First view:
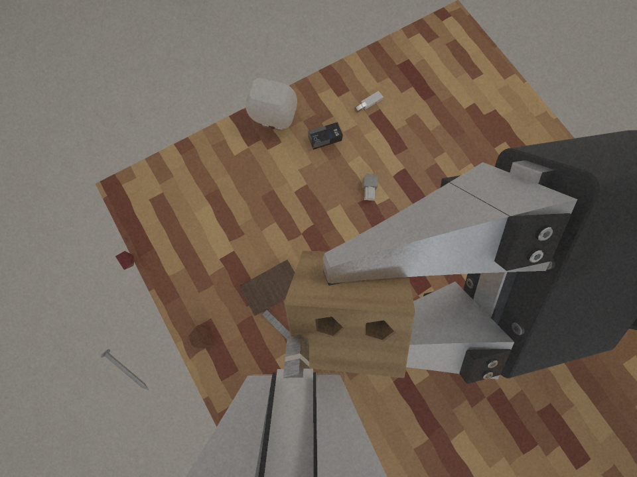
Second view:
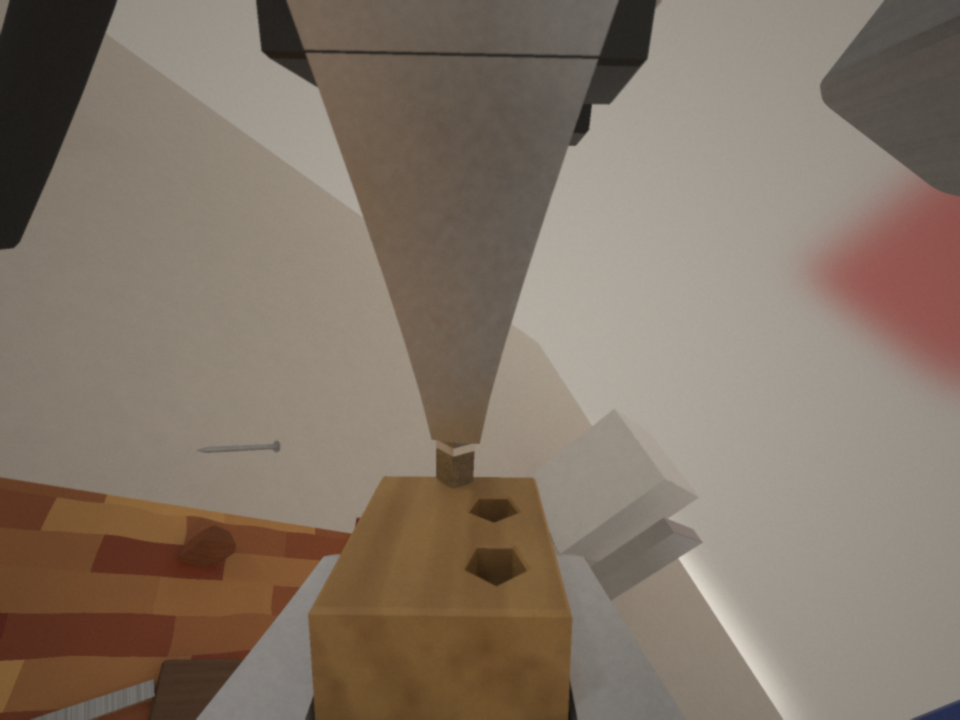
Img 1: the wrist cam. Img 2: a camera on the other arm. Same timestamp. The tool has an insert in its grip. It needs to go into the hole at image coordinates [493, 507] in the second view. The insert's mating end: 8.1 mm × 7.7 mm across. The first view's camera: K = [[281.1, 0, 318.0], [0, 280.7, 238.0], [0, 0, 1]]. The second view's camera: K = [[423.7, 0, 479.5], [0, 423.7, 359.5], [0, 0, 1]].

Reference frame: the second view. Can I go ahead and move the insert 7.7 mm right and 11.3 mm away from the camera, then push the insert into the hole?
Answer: No. That move goes the wrong way. Tilt the insert's tail end 2° left and 10° away from the camera, pivoting on its tip. Turn it 5° counterclockwise, as seen from its tail end. Shift the insert 7.7 mm right and 11.3 mm towards the camera. Then guide it straight in.
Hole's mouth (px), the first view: (327, 327)
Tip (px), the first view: (297, 342)
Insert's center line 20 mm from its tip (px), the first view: (294, 398)
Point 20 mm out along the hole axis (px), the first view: (318, 385)
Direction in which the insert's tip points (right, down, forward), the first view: [-0.02, -0.49, 0.87]
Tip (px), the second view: (455, 477)
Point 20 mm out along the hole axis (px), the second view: (494, 406)
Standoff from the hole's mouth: 0.8 mm
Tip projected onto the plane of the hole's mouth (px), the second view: (455, 481)
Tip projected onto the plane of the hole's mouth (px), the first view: (297, 340)
